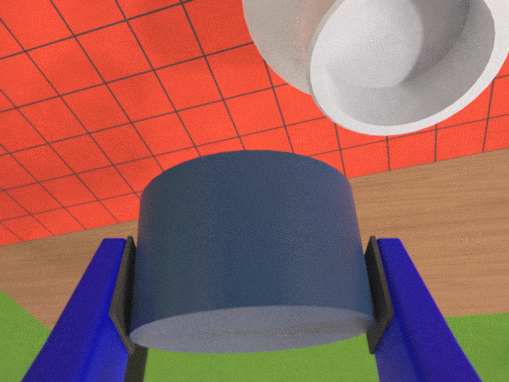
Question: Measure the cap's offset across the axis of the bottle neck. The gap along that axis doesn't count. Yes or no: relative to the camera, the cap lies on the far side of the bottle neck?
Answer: Yes
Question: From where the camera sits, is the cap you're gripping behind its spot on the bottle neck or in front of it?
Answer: Behind
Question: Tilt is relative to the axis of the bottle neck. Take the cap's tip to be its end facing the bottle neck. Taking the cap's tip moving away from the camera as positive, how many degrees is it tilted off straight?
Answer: -13°
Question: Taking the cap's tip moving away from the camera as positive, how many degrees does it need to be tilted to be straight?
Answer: 13°
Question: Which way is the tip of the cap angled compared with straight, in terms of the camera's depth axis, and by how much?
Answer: Toward the camera, 13°
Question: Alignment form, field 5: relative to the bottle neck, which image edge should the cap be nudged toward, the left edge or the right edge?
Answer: Right edge
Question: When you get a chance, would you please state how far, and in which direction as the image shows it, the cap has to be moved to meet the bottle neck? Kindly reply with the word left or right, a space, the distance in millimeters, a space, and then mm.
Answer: right 41.3 mm
